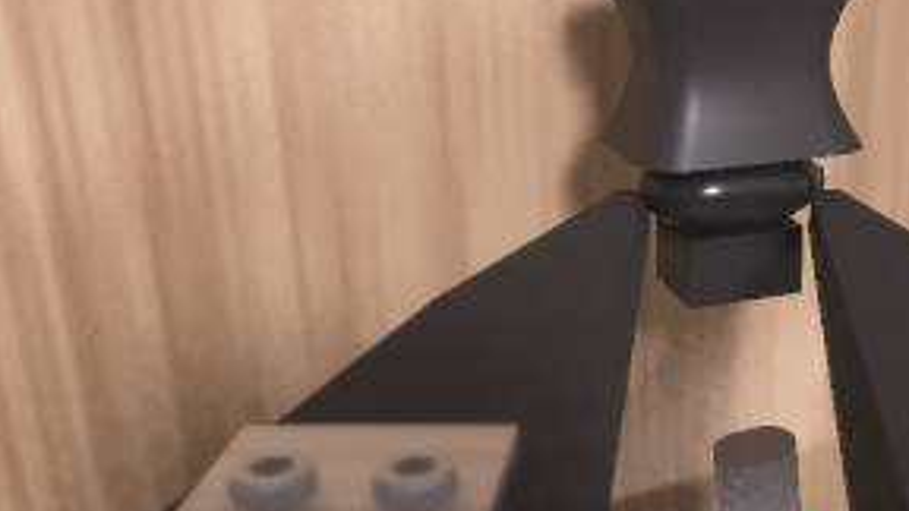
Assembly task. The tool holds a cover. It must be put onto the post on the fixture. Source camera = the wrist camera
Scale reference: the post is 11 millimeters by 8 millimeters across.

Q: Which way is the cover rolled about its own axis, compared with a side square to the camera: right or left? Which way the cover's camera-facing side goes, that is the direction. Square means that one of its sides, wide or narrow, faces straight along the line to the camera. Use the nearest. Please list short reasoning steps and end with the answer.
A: Across its leading end, its midline runs from [670, 293] to [784, 277]
Square to the camera, that would run from [667, 285] to [789, 285]
So it's rolled about 22° right
=> Right
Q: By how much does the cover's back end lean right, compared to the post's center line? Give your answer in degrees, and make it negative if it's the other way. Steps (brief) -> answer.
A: Leading end at [728, 285]
30 mm back along its center line: [728, 52]
If it were straight, that would be at [709, 62]
The difference has a component of 20.0 px right
At about 8.38 px/mm, that's 20.0 / 8.38 = 2.4 mm
Its back end leans asin(2.4 / 30) = 5° that way, so its leading end points left
=> 5
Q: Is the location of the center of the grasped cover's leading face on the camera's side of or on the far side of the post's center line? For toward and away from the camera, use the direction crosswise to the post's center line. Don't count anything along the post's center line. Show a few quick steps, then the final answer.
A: Leading end at [728, 285], post at [754, 446]
Gap along the axis ≈ 19.5 mm
Pushed straight on, it lands at [739, 413]
Its miss has a component of 34.1 px away from the camera
Scale that way ≈ 4.38 px/mm
Offset = 34.1 / 4.38 = 7.8 mm
=> Far side
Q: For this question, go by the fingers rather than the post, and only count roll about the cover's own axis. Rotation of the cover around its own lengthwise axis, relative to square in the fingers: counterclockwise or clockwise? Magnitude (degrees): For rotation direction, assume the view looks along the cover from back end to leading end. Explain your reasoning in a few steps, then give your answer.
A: Across its leading end, its midline runs from [670, 293] to [784, 277]
Square in the fingers, that would run from [667, 285] to [789, 285]
So it's rolled about 22° counterclockwise
=> Counterclockwise, 22 degrees
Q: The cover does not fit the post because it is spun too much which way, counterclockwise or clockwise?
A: counterclockwise
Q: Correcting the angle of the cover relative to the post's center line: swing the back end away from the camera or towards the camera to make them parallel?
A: Towards
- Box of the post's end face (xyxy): [713, 425, 796, 467]
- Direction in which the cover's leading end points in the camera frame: [0.00, 0.95, 0.30]
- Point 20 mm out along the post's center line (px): [743, 311]
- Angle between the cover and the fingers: 90 degrees
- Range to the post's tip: 17.0 cm
